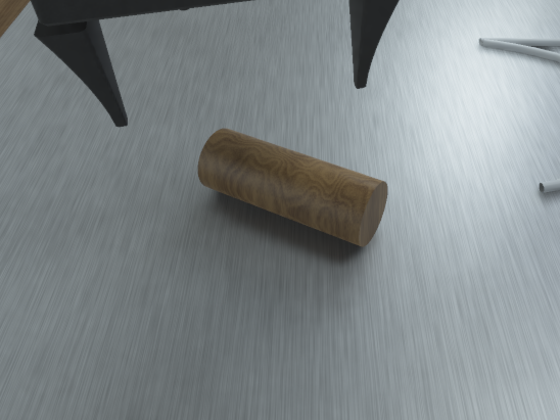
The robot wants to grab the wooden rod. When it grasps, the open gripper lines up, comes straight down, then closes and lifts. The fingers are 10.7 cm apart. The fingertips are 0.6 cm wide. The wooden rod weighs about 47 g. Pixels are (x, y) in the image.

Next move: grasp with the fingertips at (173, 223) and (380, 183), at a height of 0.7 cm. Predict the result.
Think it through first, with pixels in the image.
Way in: clear.
The fingers overlap it by 2.6 cm from their tips.
They meet a corner or a slope.
That's too steep for friction to hold.
Answer: It slips out as the fingers close.
